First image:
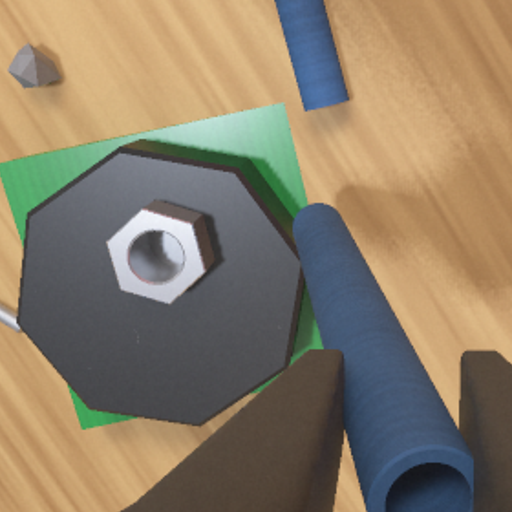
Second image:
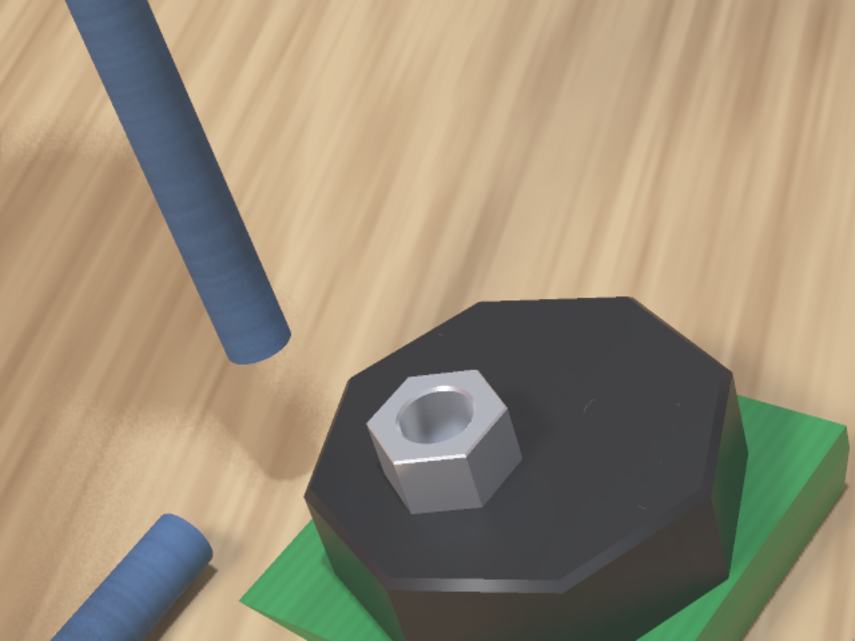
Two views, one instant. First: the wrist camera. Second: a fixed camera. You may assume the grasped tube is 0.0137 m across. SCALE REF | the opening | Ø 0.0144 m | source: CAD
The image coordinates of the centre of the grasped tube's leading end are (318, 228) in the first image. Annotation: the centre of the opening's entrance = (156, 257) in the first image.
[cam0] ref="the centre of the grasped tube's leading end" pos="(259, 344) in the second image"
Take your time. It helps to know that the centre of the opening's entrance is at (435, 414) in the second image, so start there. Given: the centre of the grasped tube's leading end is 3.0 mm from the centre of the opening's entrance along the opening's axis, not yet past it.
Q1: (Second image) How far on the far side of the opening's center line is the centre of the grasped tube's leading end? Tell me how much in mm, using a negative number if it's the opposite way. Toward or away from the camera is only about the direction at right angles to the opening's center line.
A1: 35
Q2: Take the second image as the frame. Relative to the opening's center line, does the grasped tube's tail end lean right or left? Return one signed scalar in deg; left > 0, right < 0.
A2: 2
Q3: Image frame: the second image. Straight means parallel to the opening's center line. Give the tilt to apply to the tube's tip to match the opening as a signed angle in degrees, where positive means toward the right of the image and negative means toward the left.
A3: -2°
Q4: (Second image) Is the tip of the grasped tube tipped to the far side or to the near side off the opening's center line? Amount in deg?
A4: Near side, 8 degrees
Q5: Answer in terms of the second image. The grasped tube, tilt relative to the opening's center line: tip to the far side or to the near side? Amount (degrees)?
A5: Near side, 8 degrees
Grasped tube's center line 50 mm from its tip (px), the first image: (340, 282)
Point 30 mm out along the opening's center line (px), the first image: (123, 287)
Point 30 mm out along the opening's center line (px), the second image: (395, 293)
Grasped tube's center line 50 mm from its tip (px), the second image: (164, 130)
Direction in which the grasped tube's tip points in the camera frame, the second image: [0.31, 0.81, 0.50]
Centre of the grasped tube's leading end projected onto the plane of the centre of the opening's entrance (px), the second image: (263, 355)
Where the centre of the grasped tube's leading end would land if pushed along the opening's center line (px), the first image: (319, 225)
